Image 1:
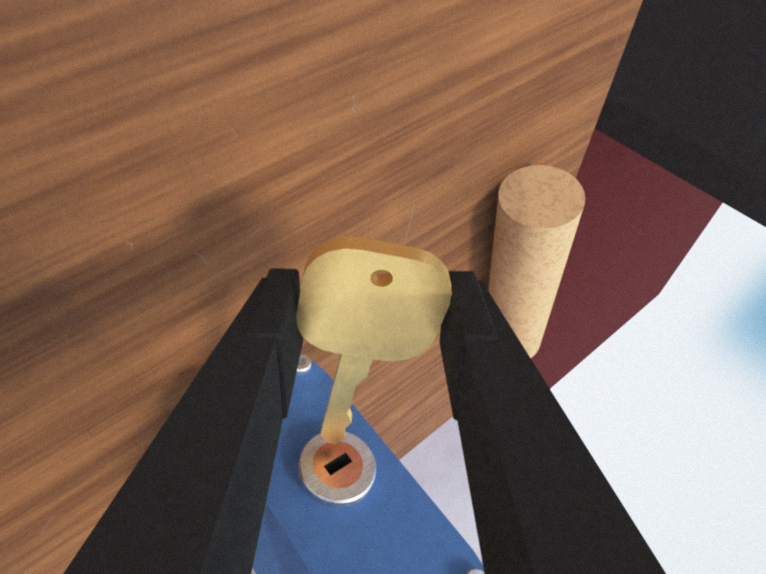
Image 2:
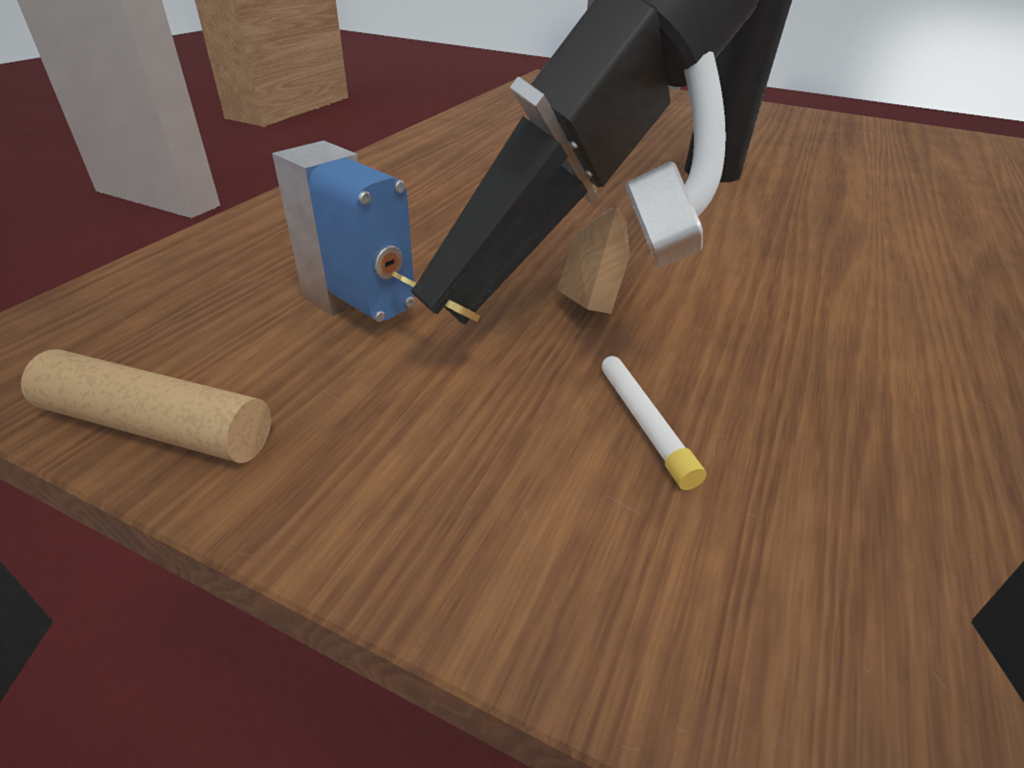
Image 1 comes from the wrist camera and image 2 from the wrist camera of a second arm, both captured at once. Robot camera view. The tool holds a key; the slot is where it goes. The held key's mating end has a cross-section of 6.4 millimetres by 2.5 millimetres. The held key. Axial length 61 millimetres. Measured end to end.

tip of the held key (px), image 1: (332, 438)
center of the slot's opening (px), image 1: (338, 463)
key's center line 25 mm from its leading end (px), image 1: (350, 376)
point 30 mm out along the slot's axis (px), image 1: (362, 390)
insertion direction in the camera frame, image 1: [-0.22, 0.73, 0.65]
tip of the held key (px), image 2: (393, 273)
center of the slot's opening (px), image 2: (389, 263)
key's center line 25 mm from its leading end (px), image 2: (423, 289)
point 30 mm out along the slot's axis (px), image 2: (425, 282)
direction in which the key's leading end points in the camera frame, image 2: [-0.75, -0.44, 0.50]
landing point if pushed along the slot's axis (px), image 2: (389, 271)
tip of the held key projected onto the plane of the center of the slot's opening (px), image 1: (329, 446)

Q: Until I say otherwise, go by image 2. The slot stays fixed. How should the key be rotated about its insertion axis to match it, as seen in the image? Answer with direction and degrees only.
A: counterclockwise 41 degrees

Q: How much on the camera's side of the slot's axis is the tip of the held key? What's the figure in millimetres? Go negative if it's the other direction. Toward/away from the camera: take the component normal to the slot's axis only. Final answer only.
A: -3

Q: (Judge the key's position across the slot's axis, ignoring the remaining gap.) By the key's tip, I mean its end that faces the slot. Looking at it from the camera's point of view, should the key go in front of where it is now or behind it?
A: front

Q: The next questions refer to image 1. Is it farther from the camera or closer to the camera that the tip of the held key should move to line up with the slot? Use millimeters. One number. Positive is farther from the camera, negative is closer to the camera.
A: -4

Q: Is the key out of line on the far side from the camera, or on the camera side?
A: On the far side from the camera, 4 mm.

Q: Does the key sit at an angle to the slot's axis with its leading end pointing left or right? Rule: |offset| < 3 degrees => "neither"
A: neither
